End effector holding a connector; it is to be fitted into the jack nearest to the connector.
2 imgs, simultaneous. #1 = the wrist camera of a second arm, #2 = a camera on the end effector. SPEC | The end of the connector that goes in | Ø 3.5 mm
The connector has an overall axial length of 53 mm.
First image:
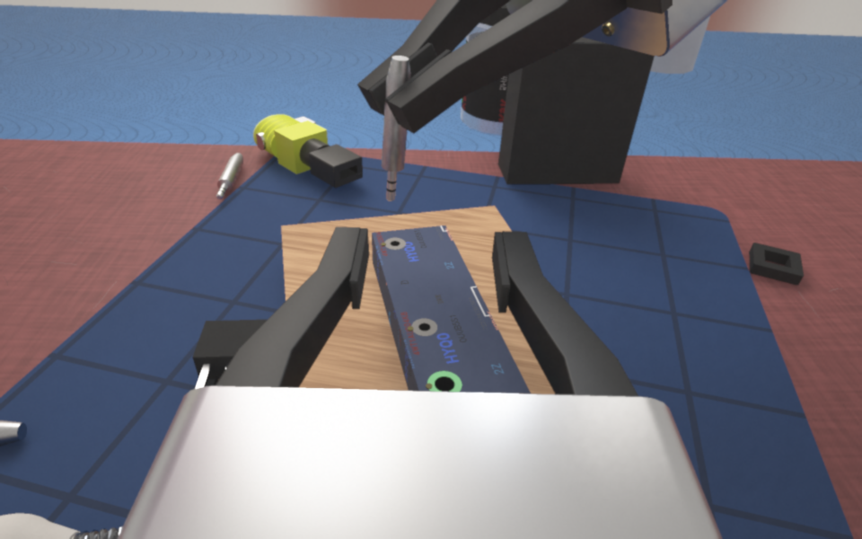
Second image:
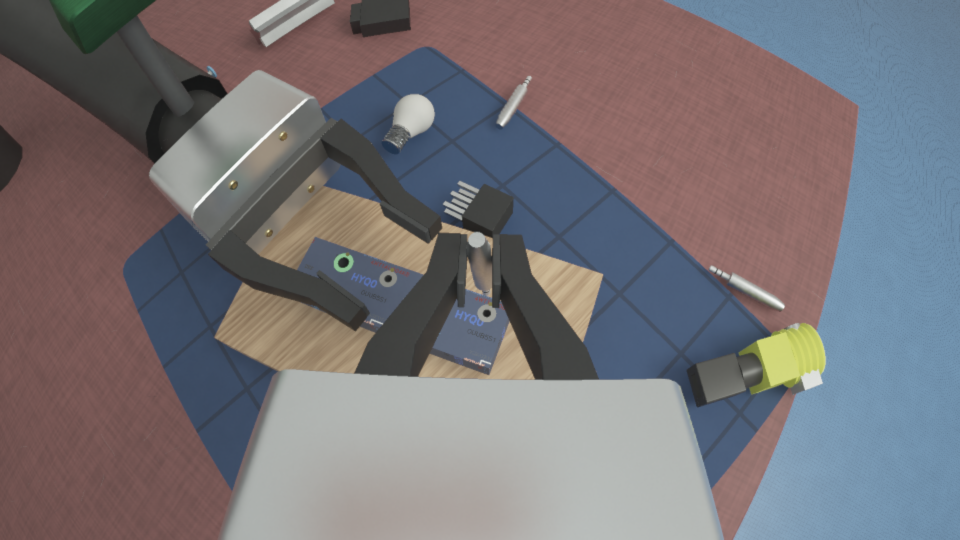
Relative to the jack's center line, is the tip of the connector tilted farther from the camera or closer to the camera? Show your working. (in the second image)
If it were straight, the connector would be seen about 22° from end-on
It's seen about 19° from end-on
Its top leans 22 - 19 = 3° closer to the camera, so its tip points farther from the camera
So: farther
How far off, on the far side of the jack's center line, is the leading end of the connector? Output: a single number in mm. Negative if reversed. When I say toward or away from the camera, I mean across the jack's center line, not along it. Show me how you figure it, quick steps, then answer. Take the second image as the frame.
The second image: tip at (486, 292), jack at (486, 313)
The first image: tip at (390, 199), jack at (395, 243)
Let g be the gap along the axis, d the offset away from the second image's camera, and s the offset to the right in the second image
s ≈ 0.2 mm
In the second image it looks 9.0 mm out along the axis: 0.33 g + 0.94 d = 9.0
In the first image it looks 16.9 mm out along the axis: 0.83 g - 0.31 d + 0.46 s = 16.9
Solving: g = 21.1 mm, d = 2.2 mm
So: 2.2
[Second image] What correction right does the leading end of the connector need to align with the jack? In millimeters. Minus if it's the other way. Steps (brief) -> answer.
Tip at (486, 292), jack at (486, 313)
Gap along the axis ≈ 21.0 mm
Pushed straight in, it lands at (487, 309)
Its miss has a component of 0.4 px right
Scale that way ≈ 2.15 px/mm
Offset = 0.4 / 2.15 = 0.2 mm
So: -0.2
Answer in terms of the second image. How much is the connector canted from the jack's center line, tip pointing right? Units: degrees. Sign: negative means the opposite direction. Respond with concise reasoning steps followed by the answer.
Tip at (486, 292)
50 mm back along its center line: (477, 243)
If it were straight, that would be at (483, 236)
The difference has a component of 6.8 px left
At about 3.0 px/mm, that's 6.8 / 3.0 = 2.3 mm
Its top leans asin(2.3 / 50) = 3° that way, so its tip points right
So: 3
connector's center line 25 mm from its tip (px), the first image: (394, 138)
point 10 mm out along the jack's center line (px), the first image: (395, 222)
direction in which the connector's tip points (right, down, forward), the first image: [-0.11, 0.79, 0.60]
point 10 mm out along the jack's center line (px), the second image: (486, 305)
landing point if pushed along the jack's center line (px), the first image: (390, 244)
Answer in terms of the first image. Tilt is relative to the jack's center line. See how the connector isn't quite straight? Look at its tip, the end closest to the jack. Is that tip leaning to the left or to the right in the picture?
Left
